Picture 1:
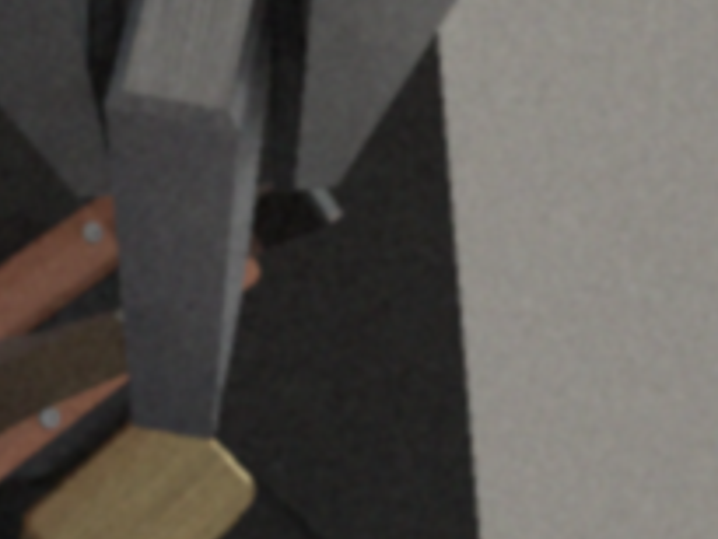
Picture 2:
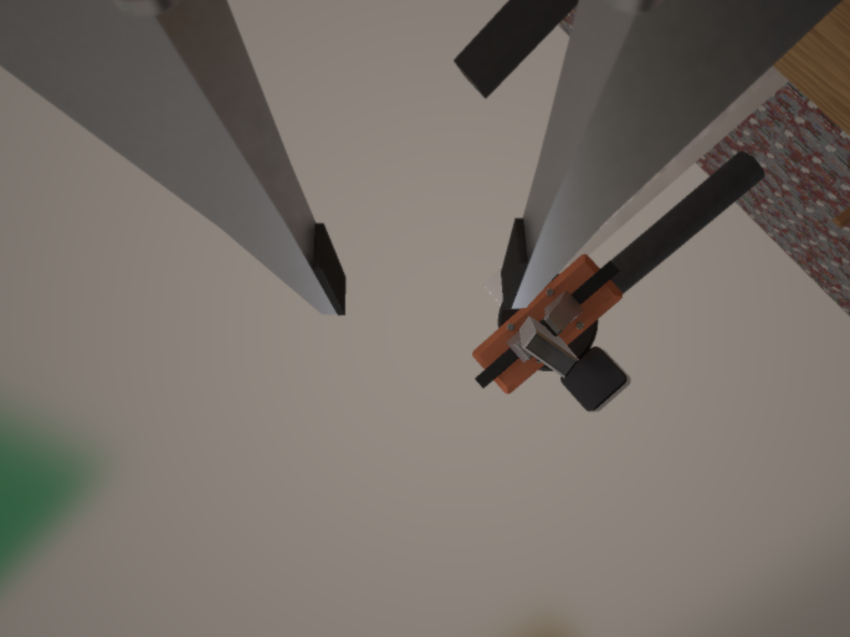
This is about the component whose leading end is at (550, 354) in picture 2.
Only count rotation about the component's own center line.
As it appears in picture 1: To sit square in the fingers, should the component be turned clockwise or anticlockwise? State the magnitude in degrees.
Anticlockwise, 12°
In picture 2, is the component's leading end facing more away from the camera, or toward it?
Toward
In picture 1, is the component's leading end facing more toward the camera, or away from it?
Away
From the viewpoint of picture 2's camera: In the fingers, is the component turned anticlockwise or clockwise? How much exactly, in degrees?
Anticlockwise, 12°
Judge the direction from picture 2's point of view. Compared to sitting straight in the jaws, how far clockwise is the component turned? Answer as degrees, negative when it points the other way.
-12
